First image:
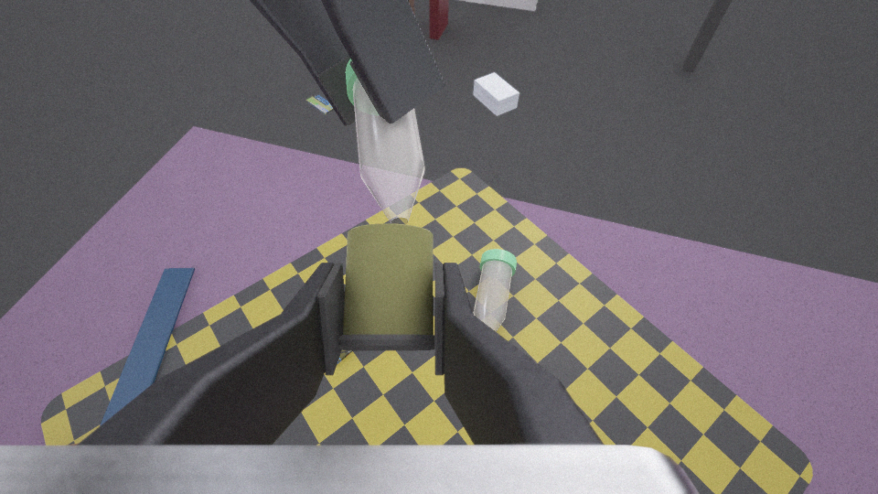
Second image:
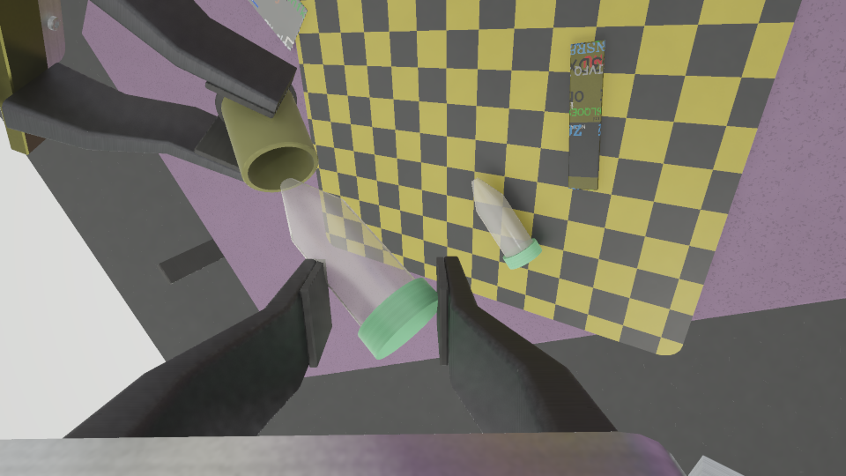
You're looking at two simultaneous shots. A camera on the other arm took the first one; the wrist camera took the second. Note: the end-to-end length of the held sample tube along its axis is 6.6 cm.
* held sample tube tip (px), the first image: [399, 221]
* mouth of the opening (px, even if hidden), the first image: [390, 234]
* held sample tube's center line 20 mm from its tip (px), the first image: [392, 170]
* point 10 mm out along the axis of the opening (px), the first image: [391, 203]
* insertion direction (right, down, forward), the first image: [0.00, 0.97, -0.22]
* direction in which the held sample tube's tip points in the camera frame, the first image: [0.15, 0.88, -0.46]
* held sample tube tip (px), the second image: [287, 184]
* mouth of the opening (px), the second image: [281, 169]
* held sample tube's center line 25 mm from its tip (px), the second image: [329, 234]
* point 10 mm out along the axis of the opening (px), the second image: [290, 192]
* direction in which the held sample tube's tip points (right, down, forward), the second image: [-0.65, -0.69, 0.32]
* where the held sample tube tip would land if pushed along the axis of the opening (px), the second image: [283, 174]
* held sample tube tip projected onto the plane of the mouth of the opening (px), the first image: [399, 235]

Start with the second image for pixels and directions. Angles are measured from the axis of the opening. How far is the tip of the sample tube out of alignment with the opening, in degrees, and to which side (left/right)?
17 degrees, left

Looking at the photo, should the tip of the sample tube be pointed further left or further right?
It should be pointed further right.

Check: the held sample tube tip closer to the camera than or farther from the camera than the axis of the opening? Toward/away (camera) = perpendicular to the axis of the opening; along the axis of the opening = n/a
farther

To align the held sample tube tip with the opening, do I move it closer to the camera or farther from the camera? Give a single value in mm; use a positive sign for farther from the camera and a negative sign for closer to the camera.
-2.9
